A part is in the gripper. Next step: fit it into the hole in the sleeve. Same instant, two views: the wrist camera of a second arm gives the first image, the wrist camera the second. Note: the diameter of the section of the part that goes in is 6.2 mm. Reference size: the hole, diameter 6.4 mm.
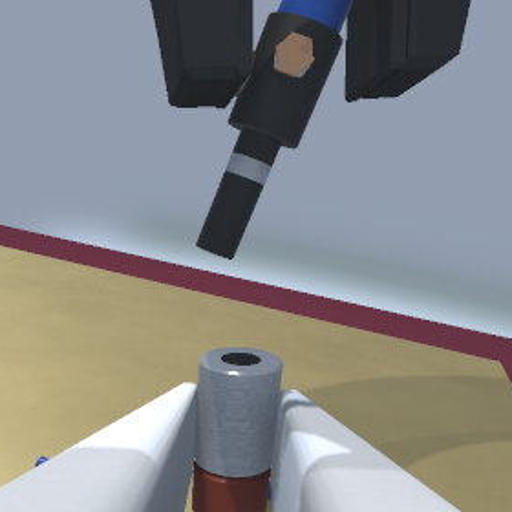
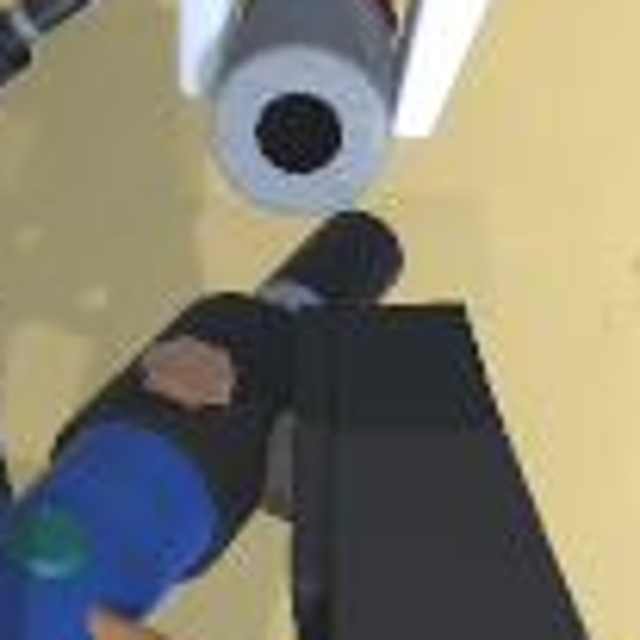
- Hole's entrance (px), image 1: [240, 358]
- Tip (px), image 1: [213, 252]
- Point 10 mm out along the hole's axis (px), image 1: [246, 297]
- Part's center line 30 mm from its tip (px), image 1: [302, 35]
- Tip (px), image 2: [360, 250]
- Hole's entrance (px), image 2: [299, 133]
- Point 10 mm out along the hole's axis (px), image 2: [289, 184]
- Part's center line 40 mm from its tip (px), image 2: [45, 597]
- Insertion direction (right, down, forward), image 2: [0.09, -0.34, 0.93]
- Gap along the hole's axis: 16.4 mm
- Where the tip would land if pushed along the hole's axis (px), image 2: [368, 160]
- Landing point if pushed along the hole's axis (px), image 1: [207, 355]

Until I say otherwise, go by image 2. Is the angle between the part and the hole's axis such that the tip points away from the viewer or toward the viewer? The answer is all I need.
Toward

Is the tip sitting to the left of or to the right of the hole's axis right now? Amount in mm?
Right, 5.3 mm

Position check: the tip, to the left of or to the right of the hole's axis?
Right

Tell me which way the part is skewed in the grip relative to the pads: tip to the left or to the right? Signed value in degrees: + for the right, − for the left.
22

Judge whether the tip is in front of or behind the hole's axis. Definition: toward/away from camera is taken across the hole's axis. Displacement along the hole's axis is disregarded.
Behind

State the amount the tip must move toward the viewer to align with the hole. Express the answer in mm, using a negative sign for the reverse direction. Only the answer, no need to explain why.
1.4

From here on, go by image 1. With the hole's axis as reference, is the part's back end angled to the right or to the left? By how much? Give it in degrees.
Right, 20°

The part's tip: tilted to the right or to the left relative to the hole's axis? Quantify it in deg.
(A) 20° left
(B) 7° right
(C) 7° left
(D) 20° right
A

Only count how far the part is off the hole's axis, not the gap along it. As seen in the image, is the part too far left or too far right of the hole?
Too far left

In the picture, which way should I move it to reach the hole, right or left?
right
